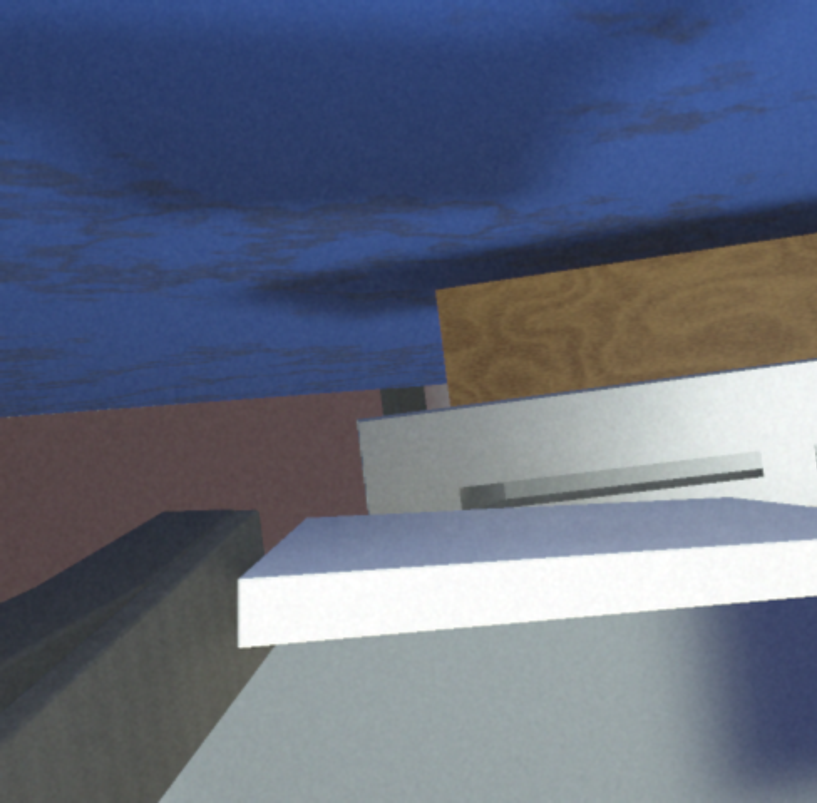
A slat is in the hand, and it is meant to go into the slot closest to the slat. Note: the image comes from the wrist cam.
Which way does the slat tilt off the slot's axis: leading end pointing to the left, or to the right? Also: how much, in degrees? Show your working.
Leading end at (534, 522)
50 mm back along its center line: (601, 550)
If it were straight, that would be at (402, 580)
The difference has a component of 184.2 px to the right
At about 8.38 px/mm, that's 184.2 / 8.38 = 22.0 mm
Its tail end leans asin(22.0 / 50) = 26° that way, so its leading end points to the left
Answer: 26 degrees left
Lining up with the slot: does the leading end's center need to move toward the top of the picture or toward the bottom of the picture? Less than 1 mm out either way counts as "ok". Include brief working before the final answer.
Leading end at (534, 522), slot at (608, 482)
Gap along the axis ≈ 57.3 mm
Pushed straight in, it lands at (609, 488)
Its miss has a component of 6.1 px toward the bottom of the picture
Scale that way ≈ 4.38 px/mm
Offset = 6.1 / 4.38 = 1.4 mm
Answer: Up
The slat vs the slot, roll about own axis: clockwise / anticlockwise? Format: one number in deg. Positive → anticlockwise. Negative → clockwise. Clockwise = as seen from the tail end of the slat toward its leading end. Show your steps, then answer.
Across its leading end, its midline runs from (533, 506) to (534, 537)
Matched to the slot, that would run from (532, 506) to (536, 537)
So it's rolled about 6° clockwise
Answer: -6
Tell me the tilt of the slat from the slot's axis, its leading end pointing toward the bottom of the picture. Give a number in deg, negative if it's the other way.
3
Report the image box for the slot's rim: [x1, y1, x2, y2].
[458, 450, 764, 513]
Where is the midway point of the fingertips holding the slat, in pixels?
(636, 562)
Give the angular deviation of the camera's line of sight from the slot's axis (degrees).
14
